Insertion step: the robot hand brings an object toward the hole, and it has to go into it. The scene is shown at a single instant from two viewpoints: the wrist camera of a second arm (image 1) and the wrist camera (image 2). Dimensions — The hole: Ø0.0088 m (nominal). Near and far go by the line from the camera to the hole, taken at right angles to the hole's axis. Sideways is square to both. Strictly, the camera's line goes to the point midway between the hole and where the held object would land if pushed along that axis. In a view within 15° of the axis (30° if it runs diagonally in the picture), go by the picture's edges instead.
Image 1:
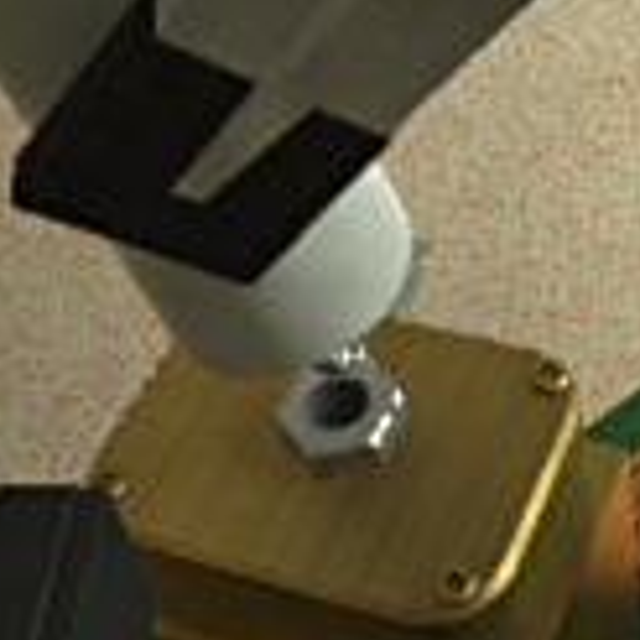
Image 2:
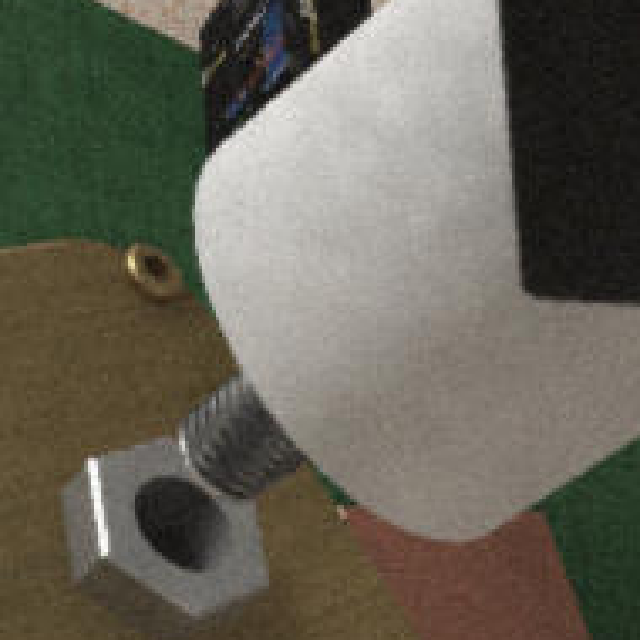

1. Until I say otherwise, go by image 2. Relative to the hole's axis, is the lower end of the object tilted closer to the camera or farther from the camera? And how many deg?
Closer, 5 degrees
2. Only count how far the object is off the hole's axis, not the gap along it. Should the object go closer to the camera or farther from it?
Farther
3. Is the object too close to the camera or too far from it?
Too close
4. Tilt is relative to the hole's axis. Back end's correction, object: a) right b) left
b
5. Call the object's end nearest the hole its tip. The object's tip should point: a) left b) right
b
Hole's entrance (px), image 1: (337, 402)
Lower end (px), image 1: (335, 350)
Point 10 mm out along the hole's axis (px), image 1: (322, 355)
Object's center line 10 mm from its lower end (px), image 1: (308, 305)
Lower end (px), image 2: (218, 458)
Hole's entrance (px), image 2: (184, 523)
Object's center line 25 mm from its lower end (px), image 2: (445, 290)
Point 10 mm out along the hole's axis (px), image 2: (243, 462)
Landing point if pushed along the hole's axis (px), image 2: (163, 517)
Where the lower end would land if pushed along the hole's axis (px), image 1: (349, 395)
